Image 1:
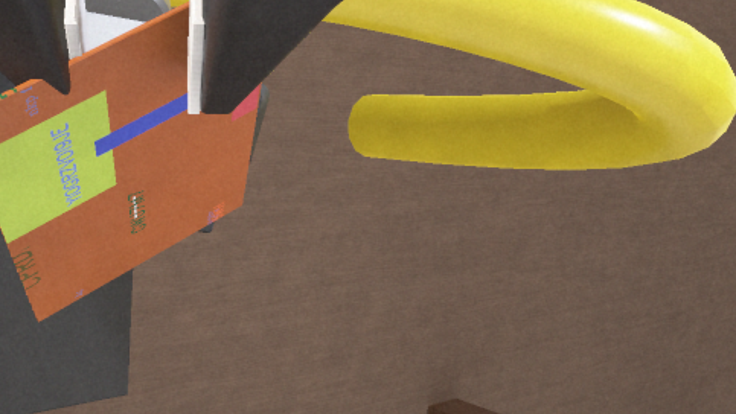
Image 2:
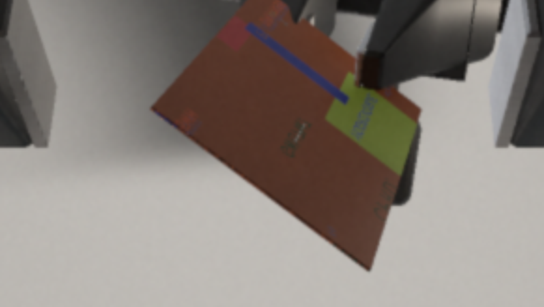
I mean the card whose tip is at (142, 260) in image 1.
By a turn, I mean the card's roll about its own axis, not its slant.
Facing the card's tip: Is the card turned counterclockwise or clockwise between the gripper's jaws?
Clockwise

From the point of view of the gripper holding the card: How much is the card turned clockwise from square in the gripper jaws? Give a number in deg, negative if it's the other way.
-32

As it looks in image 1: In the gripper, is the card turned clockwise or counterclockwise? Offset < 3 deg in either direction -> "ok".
Counterclockwise

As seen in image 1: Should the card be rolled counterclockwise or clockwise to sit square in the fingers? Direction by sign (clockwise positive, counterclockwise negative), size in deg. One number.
32
